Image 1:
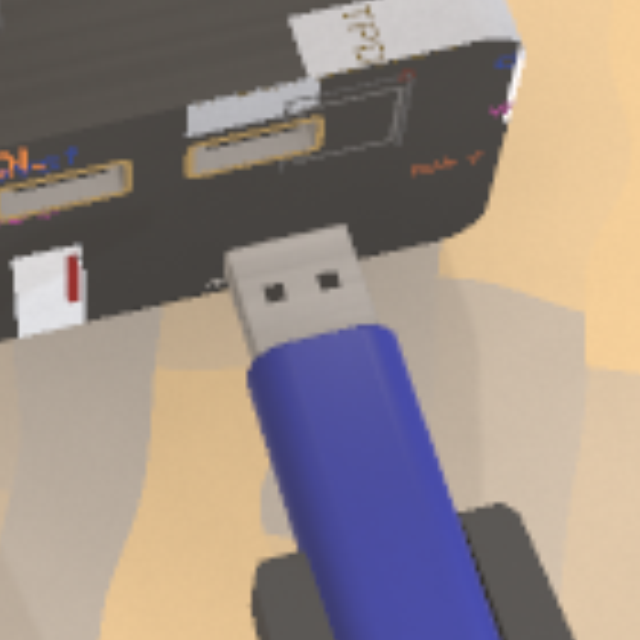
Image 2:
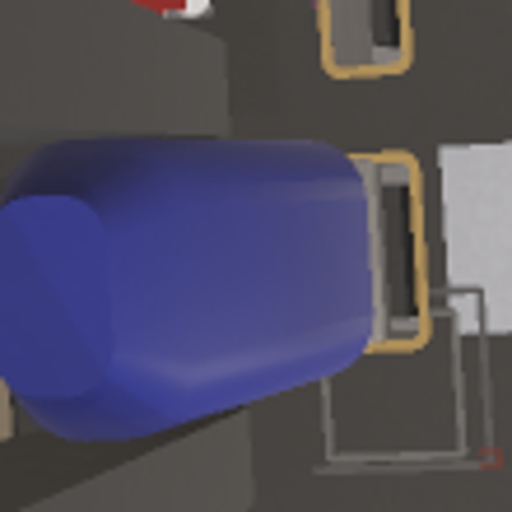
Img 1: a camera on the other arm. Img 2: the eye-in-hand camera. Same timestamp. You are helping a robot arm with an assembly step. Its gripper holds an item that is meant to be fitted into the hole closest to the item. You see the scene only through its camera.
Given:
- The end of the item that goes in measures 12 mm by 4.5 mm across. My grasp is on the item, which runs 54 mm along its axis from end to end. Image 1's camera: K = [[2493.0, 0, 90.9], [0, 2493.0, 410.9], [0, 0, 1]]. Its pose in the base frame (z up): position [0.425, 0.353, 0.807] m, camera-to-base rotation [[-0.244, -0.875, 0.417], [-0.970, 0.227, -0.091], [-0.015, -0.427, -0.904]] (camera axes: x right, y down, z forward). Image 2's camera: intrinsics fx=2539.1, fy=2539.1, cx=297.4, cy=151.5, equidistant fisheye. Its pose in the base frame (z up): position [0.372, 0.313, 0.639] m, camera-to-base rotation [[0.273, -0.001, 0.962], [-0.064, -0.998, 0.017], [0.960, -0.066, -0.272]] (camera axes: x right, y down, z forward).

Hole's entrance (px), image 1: [255, 147]
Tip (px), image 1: [284, 247]
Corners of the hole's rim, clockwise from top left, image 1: [194, 148], [317, 120], [314, 147], [192, 174]
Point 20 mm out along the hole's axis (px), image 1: [311, 321]
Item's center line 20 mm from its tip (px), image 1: [343, 429]
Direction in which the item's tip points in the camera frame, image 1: [-0.24, -0.88, 0.42]
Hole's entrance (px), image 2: [379, 252]
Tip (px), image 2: [347, 251]
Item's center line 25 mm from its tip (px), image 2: [235, 268]
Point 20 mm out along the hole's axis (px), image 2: [303, 265]
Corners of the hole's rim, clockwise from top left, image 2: [339, 166], [408, 161], [420, 339], [350, 342]
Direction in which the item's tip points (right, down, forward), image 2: [0.27, 0.00, 0.96]
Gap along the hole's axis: 1.19 cm
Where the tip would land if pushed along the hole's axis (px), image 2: [390, 244]
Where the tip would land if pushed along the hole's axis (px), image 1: [250, 144]

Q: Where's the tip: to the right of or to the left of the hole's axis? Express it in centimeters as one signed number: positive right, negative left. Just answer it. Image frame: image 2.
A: +0.08

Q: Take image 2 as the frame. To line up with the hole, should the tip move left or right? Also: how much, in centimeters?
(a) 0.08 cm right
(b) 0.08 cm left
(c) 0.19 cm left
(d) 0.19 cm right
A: b
